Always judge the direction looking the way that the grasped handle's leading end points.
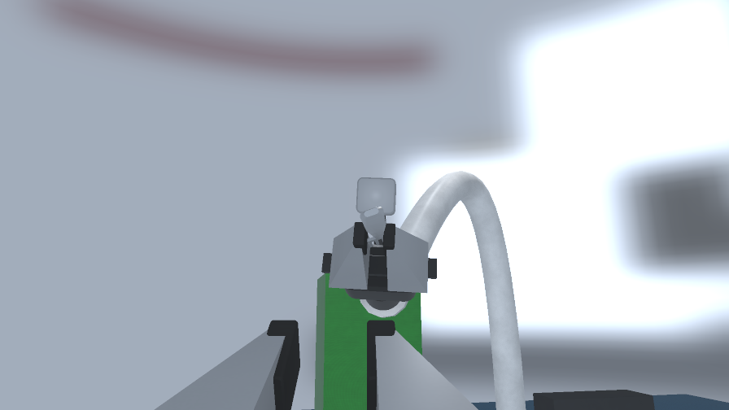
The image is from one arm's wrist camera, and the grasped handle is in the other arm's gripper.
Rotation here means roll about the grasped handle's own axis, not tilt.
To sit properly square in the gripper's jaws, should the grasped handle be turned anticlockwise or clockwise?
anticlockwise
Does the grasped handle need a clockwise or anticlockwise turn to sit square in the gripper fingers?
anticlockwise
